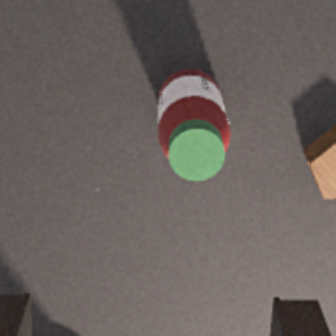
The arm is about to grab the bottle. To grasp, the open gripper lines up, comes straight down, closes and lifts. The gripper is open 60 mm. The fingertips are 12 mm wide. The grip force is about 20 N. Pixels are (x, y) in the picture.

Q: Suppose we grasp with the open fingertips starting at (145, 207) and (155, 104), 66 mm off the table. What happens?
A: A finger catches its edge, and pushes it aside.
